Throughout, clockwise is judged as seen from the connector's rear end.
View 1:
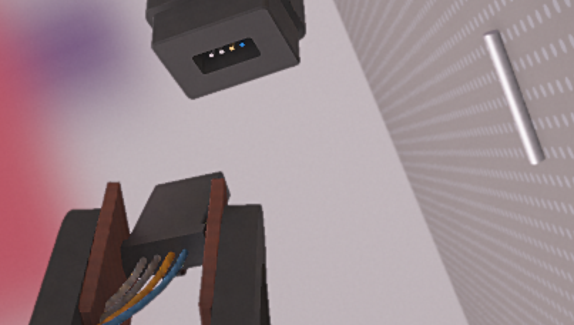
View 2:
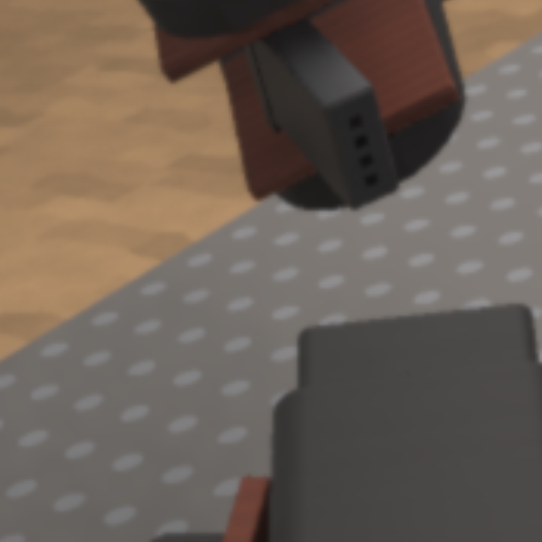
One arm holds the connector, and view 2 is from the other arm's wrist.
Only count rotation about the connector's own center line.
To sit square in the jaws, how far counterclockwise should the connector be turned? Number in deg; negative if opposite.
-14.3

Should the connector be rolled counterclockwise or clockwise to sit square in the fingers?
Clockwise
